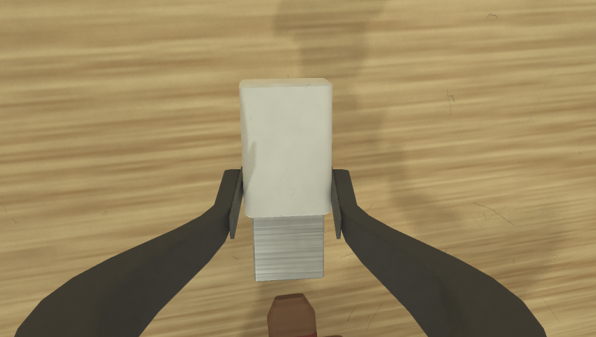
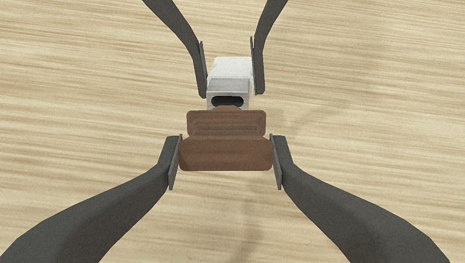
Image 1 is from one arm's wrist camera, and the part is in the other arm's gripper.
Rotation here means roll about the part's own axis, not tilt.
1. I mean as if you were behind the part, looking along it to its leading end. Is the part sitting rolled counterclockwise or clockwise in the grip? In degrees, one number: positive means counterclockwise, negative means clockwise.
0.0
